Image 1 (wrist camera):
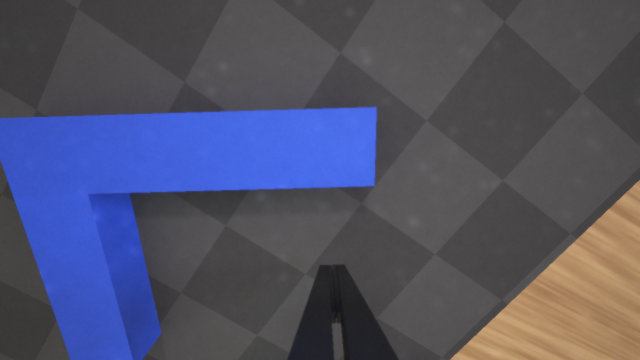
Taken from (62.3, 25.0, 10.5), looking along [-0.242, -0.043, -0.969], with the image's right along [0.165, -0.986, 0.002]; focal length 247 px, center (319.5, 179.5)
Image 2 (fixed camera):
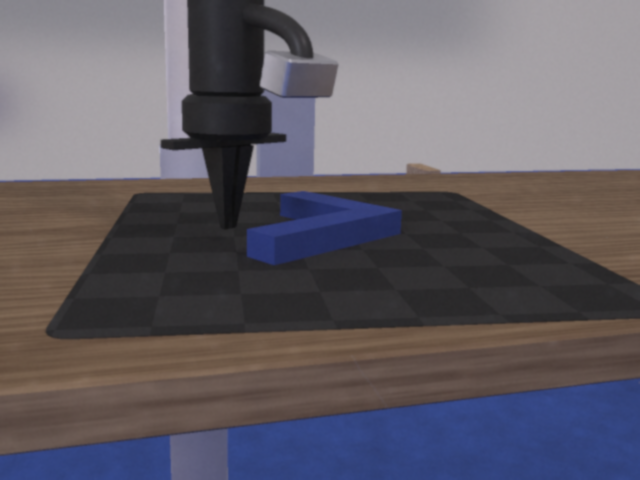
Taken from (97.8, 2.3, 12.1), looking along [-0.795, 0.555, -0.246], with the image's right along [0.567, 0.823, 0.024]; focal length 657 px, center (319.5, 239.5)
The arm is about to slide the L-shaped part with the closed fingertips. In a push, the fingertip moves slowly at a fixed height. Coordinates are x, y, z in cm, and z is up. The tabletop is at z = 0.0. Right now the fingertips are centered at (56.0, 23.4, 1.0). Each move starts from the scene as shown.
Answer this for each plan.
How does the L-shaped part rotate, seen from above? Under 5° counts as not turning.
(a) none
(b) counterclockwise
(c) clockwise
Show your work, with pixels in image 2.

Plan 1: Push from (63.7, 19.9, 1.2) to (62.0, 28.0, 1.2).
Center of mass: (328, 222)
Path: (235, 256) to (328, 235)
Looking along the push, its line passes 3.5 cm right of the center of mass.
Pushing on the right turns it counterclockwise.
Answer: b

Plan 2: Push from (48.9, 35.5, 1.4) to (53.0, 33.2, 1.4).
Center of mass: (328, 222)
Path: (313, 193) to (317, 203)
Looking along the push, its line passes 0.4 cm right of the center of mass.
The fingertip meets that side 49° from head-on, so it slides along it, and the force ends up right of the center of mass.
That turns it counterclockwise.
Answer: b
